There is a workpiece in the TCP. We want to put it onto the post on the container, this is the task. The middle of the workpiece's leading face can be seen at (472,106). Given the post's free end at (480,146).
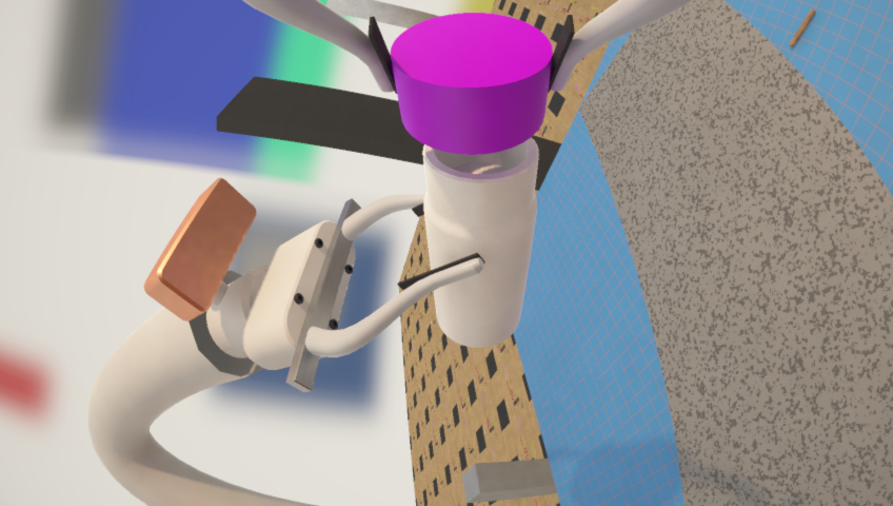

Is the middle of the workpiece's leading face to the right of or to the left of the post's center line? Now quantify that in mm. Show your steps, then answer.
Leading end at (472,106), post at (480,146)
Gap along the axis ≈ 15.7 mm
Pushed straight on, it lands at (473,150)
Its miss has a component of 7.8 px left
Scale that way ≈ 3.1 px/mm
Offset = 7.8 / 3.1 = 2.5 mm
So: left, 2.5 mm
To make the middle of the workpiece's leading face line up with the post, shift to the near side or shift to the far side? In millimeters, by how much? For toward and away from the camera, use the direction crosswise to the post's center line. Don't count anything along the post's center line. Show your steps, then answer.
Leading end at (472,106), post at (480,146)
Gap along the axis ≈ 15.7 mm
Pushed straight on, it lands at (473,150)
Its miss has a component of 4.2 px to the near side
Scale that way ≈ 1.65 px/mm
Offset = 4.2 / 1.65 = 2.5 mm
So: far side, 2.5 mm
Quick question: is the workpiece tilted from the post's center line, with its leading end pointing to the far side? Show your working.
Leading end at (472,106)
20 mm back along its center line: (471,48)
If it were straight, that would be at (471,43)
The difference has a component of 3.9 px to the near side
At about 1.1 px/mm, that's 3.9 / 1.1 = 3.5 mm
Its rear end leans asin(3.5 / 20) = 10° that way, so its leading end points to the far side
So: yes
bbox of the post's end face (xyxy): [425, 120, 536, 179]
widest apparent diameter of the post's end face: 112 px
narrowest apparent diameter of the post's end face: 59 px
